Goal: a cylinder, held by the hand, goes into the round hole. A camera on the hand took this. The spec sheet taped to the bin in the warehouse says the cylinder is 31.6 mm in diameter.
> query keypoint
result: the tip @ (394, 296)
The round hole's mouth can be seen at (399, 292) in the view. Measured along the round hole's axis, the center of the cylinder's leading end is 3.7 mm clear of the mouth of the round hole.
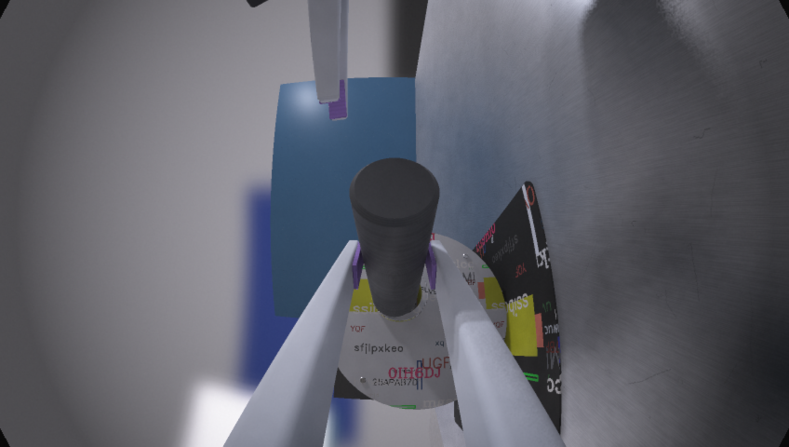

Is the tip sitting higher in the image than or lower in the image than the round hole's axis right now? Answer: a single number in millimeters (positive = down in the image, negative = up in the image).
3.6

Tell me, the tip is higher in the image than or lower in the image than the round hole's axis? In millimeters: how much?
3.6 mm lower

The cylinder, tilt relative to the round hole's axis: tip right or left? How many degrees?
1° right

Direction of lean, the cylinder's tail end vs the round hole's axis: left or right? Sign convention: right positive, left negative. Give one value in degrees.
-1

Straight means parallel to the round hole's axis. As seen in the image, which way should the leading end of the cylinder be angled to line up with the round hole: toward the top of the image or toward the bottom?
top

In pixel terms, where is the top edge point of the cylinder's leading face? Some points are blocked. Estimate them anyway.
(394, 278)

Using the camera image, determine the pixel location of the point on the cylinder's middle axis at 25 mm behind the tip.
(394, 283)

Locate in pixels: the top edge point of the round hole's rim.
(399, 271)

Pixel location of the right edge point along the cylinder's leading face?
(413, 296)

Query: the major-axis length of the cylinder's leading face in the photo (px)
39

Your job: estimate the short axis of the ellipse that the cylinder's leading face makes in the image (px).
36

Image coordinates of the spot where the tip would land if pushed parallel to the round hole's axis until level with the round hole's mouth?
(394, 297)

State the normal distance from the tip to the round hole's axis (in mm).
5.2
